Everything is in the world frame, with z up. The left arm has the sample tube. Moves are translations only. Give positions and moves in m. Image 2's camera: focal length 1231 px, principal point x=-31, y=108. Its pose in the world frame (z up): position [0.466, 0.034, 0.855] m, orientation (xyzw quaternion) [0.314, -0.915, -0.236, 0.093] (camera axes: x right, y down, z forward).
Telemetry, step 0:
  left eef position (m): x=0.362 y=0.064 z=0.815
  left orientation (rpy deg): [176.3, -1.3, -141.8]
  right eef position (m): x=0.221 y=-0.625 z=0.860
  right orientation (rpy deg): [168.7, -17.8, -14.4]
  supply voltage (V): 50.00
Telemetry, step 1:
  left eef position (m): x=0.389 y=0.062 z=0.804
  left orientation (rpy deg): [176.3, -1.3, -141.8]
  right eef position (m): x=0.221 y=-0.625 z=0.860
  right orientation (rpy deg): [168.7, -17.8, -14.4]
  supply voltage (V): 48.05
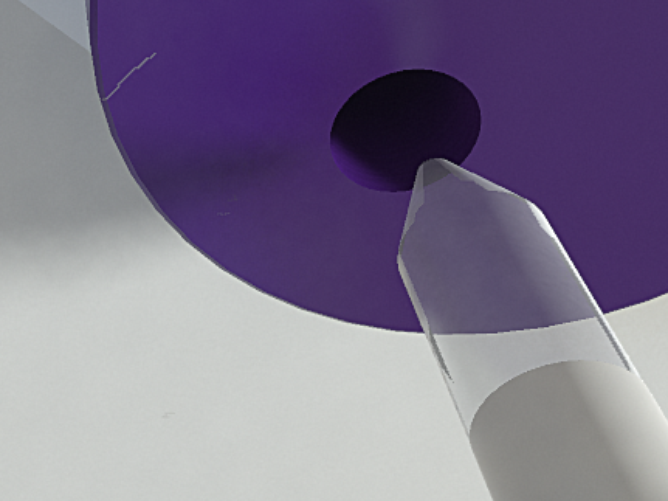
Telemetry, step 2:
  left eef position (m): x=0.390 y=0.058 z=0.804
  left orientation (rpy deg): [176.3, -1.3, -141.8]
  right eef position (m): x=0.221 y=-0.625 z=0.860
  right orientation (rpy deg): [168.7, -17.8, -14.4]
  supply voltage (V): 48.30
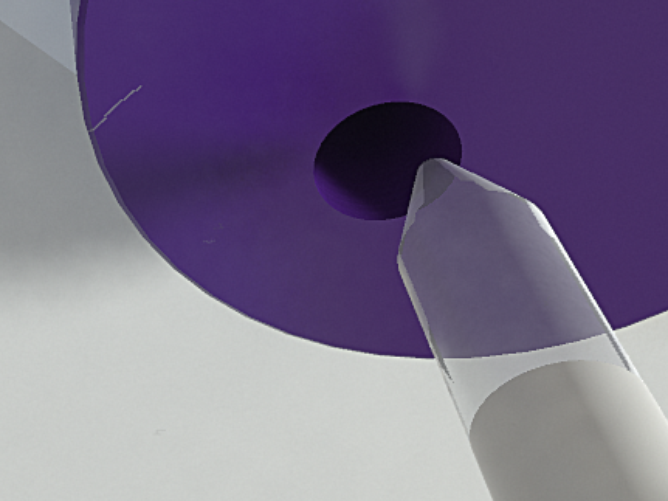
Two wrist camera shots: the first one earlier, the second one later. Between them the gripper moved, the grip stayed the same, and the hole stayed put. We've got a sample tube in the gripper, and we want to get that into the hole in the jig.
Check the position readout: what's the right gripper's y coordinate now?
-0.625

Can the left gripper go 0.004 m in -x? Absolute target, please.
x=0.386 y=0.058 z=0.804

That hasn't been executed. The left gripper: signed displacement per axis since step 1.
x=0.001 y=-0.004 z=0.000

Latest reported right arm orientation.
[168.7, -17.8, -14.4]
